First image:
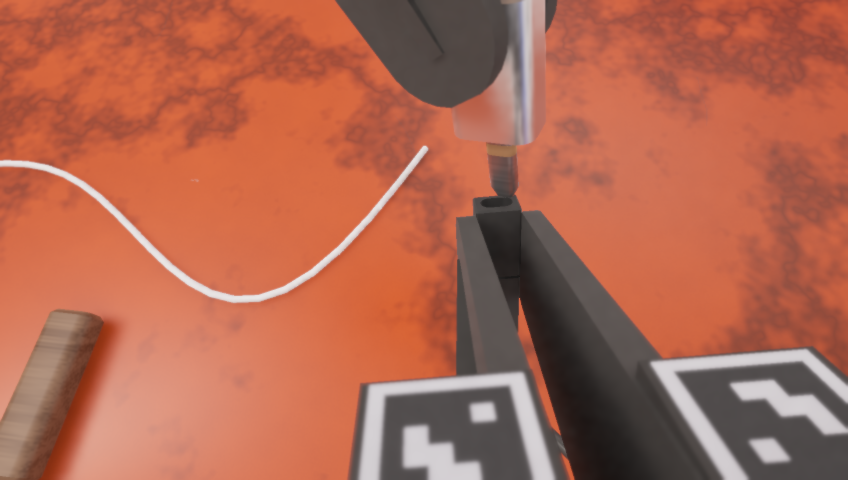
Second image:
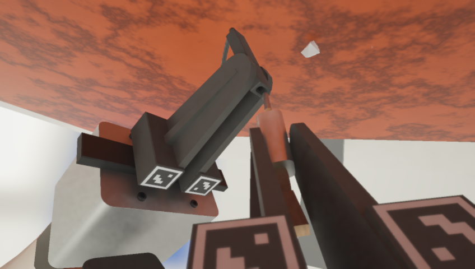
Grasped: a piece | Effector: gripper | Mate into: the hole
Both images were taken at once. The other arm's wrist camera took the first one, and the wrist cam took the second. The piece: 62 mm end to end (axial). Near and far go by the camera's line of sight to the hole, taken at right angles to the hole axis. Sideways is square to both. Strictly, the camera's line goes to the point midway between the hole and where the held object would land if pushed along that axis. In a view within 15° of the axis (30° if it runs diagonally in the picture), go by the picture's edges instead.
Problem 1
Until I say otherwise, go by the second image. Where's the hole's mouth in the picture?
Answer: (261, 90)

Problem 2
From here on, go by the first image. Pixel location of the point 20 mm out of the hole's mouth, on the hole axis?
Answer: (496, 108)

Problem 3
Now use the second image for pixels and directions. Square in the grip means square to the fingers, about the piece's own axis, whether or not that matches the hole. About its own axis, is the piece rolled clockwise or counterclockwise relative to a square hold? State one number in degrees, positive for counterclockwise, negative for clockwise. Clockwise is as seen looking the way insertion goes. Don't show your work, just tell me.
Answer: 9.8

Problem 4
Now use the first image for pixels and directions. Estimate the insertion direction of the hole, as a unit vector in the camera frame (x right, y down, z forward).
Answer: [0.08, 0.84, 0.53]

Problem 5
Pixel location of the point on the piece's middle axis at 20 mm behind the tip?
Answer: (497, 106)

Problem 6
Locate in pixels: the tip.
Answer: (505, 194)

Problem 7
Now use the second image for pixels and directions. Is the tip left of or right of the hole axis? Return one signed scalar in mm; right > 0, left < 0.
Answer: 1

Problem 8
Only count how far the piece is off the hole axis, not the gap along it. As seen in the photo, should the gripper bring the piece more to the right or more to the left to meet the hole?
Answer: It should bring it more to the left.

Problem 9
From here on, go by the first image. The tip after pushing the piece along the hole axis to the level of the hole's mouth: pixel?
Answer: (505, 201)

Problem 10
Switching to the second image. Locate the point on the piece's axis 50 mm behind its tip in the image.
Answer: (285, 196)

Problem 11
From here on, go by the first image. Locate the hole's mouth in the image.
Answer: (496, 202)

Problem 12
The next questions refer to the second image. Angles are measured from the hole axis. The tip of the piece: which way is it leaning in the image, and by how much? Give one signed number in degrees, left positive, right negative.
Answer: -11.2°

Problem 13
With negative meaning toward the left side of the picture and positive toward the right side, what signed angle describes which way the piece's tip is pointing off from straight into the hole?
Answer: +11.2°

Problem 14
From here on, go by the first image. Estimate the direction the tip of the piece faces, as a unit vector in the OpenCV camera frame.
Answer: [0.18, 0.73, 0.66]

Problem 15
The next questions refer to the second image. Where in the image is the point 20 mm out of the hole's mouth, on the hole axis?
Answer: (277, 122)

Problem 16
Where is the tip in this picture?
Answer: (265, 94)

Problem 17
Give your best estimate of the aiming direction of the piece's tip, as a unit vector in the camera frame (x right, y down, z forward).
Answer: [-0.09, -0.81, 0.58]

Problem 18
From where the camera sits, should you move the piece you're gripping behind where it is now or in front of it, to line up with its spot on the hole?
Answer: In front

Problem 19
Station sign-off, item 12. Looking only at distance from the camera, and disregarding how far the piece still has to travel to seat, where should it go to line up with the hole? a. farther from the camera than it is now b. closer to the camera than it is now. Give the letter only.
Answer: b

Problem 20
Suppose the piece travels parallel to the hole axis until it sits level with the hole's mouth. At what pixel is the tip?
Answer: (263, 92)

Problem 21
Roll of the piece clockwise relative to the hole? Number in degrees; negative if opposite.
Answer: 29.8
